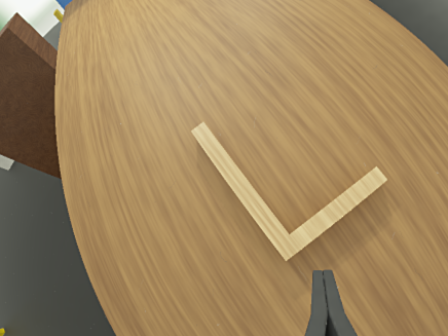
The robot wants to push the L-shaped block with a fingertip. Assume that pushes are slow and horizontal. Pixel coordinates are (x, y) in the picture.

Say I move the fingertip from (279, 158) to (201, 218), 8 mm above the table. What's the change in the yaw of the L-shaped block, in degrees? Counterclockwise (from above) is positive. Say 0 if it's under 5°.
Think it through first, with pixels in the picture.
In the picture, it goes mostly left.
The center of mass is at (278, 194).
The push's line passes above the center of mass.
Pushing left, above the center of mass, turns it counterclockwise.
Answer: 23
